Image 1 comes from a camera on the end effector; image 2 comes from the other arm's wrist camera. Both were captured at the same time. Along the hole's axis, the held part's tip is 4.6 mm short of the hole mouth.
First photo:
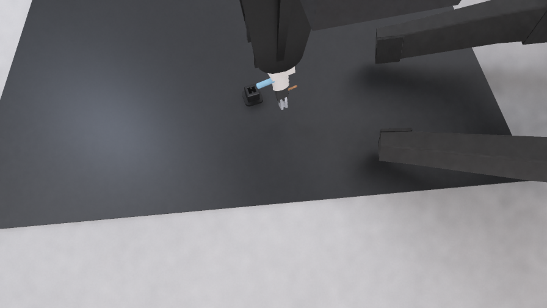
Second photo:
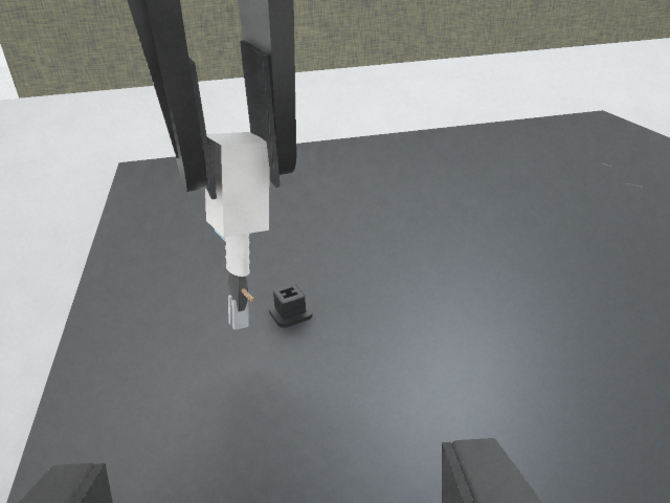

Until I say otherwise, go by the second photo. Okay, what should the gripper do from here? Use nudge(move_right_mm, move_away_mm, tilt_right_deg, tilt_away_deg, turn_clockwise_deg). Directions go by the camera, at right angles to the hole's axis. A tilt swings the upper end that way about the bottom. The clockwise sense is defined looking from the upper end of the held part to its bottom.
nudge(15.7, 18.6, -7, -6, 4)

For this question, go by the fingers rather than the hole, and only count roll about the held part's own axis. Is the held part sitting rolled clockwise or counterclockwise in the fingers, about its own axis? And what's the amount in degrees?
Can't tell exactly from this view: somewhere between 2 degrees clockwise and 30 degrees counterclockwise. I'd look again from closer, or from another side.

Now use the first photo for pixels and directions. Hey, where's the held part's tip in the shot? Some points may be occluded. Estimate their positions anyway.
[283, 106]

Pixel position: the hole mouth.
[251, 89]

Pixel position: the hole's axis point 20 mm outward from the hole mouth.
[249, 68]

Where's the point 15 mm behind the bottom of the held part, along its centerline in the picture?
[281, 89]

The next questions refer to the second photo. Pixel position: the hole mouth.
[288, 292]

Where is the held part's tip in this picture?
[238, 325]

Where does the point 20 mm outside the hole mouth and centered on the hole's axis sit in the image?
[283, 237]

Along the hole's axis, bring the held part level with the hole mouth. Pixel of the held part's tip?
[240, 337]

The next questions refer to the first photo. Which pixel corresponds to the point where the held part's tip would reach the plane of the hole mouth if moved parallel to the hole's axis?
[282, 110]
